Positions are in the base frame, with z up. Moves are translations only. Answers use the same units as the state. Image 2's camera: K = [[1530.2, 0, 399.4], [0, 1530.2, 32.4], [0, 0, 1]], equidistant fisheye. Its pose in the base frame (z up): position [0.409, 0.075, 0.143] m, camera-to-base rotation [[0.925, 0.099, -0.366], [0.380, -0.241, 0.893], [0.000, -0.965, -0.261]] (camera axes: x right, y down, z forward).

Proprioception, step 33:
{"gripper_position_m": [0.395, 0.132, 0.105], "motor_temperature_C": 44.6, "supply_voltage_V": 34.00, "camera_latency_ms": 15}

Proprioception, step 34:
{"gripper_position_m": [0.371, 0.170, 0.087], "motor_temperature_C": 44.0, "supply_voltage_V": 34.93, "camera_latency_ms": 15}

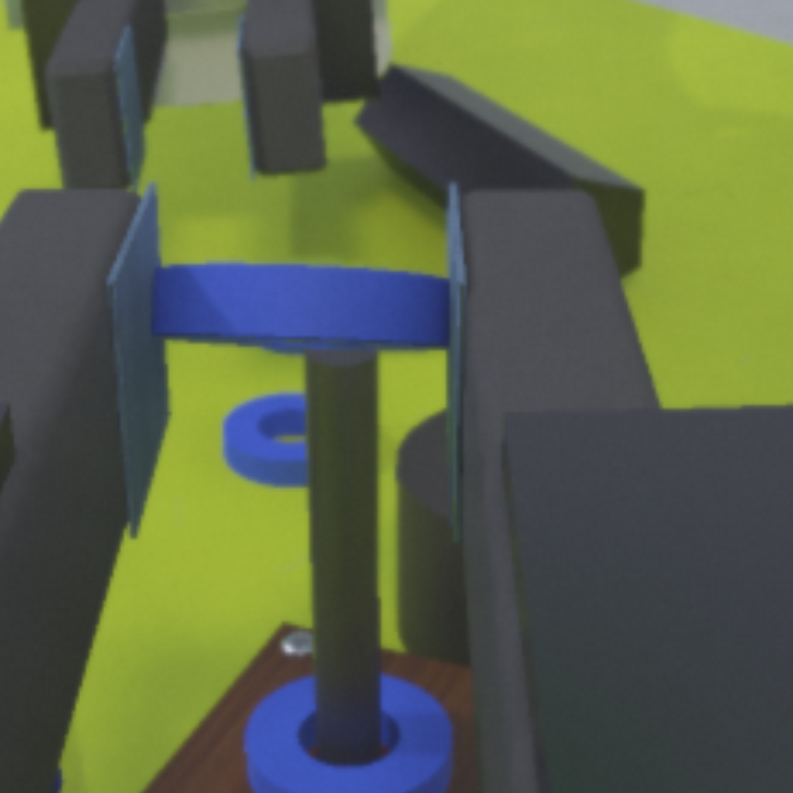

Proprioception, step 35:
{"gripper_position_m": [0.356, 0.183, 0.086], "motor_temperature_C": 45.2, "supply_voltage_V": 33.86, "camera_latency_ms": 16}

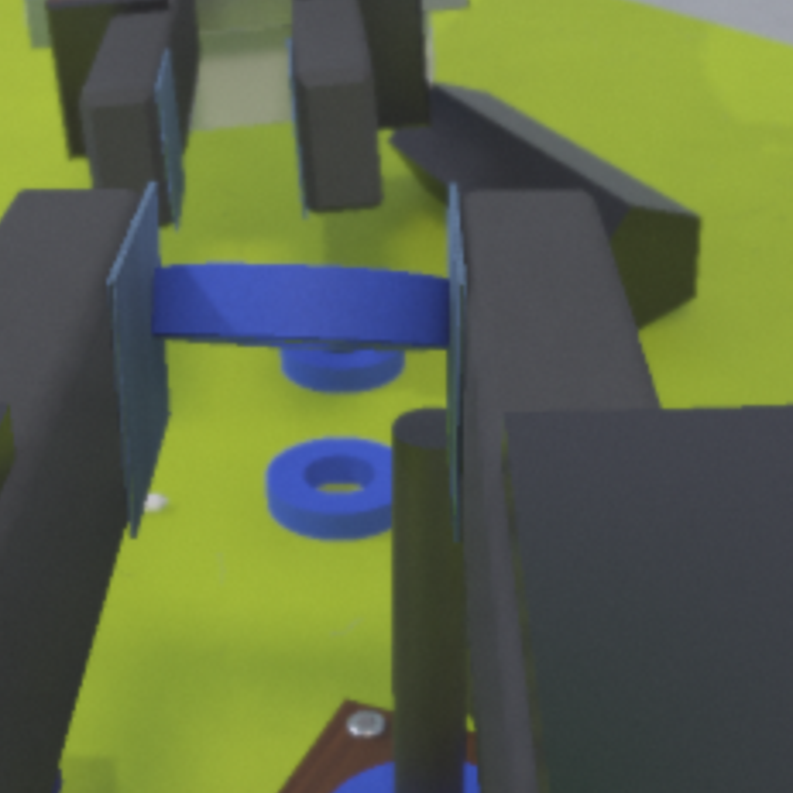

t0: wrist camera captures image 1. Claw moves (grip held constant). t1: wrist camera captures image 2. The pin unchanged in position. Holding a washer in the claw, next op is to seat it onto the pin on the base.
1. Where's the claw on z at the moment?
0.086
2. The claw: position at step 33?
[0.395, 0.132, 0.105]
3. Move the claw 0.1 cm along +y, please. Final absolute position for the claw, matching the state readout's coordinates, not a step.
[0.356, 0.184, 0.086]
